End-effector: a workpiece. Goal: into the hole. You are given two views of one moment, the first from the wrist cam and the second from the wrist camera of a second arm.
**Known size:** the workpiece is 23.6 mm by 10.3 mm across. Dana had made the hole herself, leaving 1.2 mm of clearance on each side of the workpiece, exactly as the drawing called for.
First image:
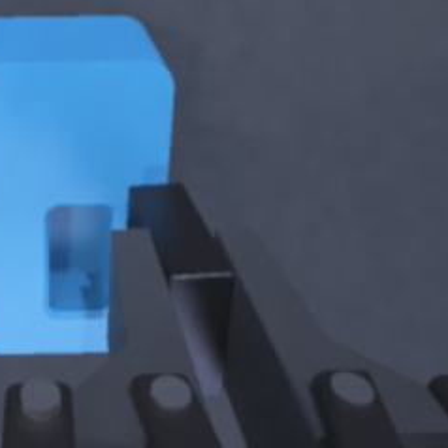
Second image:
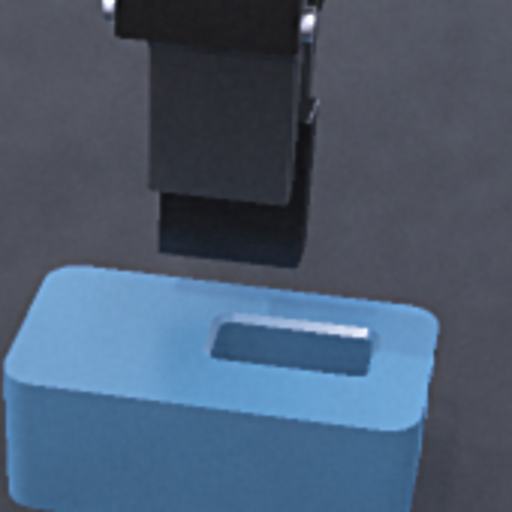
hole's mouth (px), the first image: [80, 263]
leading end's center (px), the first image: [152, 238]
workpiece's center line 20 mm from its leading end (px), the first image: [186, 315]
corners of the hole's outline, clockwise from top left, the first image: [50, 209], [114, 208], [109, 314], [48, 315]
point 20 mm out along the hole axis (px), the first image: [94, 337]
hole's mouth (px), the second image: [292, 343]
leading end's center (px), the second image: [232, 249]
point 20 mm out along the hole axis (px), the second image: [301, 233]
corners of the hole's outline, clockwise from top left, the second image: [221, 314], [376, 333], [366, 374], [208, 354]
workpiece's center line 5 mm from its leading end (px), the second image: [233, 220]
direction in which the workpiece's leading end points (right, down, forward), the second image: [-0.02, 0.77, 0.64]
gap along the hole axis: 9 mm
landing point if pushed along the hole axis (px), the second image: [229, 297]
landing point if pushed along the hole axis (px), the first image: [142, 209]

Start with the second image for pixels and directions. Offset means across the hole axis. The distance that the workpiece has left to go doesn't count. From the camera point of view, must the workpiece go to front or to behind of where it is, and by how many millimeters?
To front, 13 mm

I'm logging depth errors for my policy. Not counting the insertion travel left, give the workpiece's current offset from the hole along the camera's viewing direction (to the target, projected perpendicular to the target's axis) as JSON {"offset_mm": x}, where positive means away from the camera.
{"offset_mm": 13}

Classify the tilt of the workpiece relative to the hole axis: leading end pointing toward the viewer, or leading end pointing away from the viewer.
toward

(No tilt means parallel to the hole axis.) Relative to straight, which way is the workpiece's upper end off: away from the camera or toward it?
Its upper end is off away from the camera.
